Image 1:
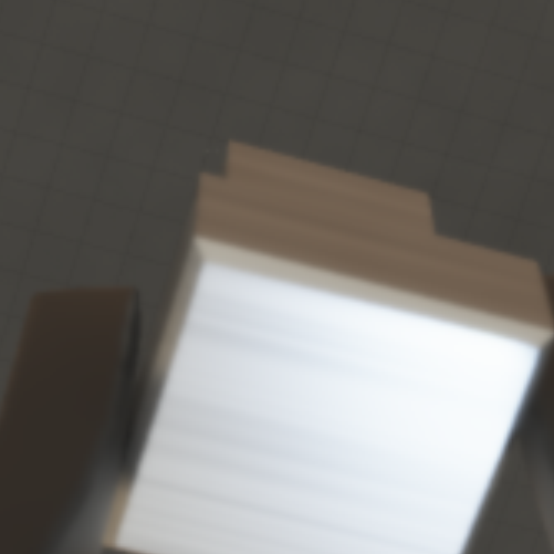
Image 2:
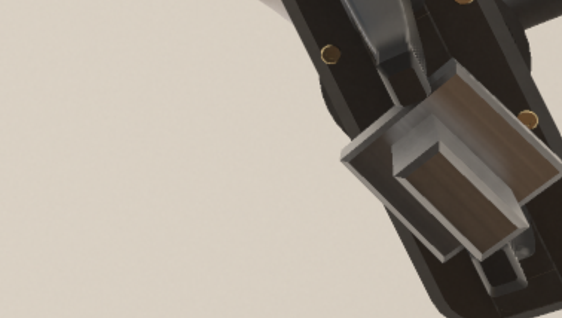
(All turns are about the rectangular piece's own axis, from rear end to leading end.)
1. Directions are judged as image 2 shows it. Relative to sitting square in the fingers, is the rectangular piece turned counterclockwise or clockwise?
counterclockwise
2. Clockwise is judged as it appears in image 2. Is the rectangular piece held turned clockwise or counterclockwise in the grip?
counterclockwise
